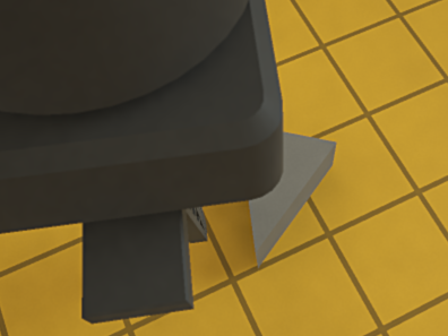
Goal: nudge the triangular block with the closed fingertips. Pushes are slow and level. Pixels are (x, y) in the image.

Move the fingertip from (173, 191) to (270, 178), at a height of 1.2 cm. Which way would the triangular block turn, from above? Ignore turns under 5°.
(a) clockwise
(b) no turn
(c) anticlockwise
b
